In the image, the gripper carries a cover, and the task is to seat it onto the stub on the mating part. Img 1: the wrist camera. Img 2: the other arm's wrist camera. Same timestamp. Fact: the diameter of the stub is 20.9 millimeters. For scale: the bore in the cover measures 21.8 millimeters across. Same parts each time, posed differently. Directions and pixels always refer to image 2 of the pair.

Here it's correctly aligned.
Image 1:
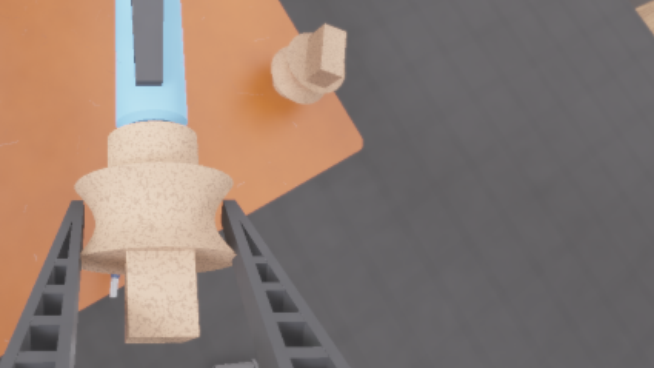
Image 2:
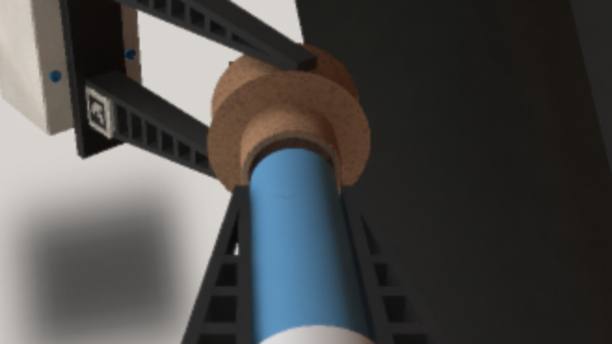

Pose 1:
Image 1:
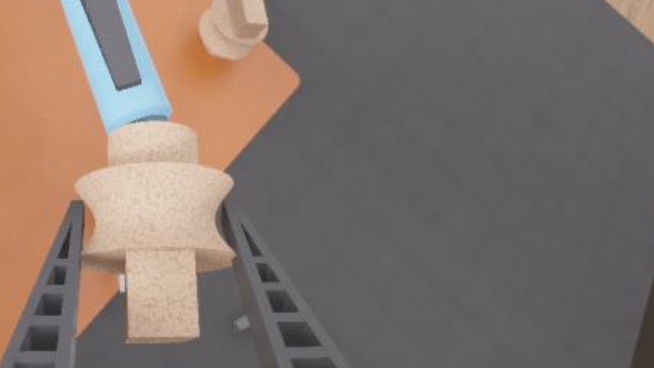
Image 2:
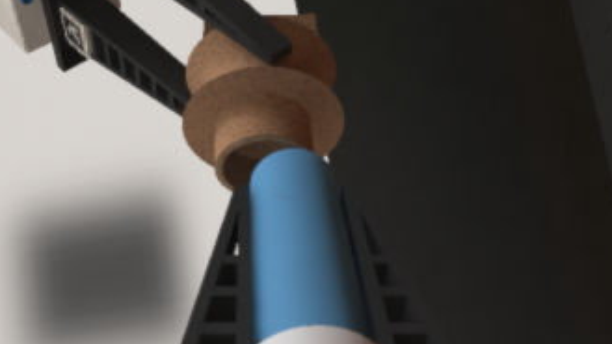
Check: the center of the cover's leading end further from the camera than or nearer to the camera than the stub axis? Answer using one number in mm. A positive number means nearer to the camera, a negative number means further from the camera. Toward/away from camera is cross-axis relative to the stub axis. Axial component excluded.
0.0
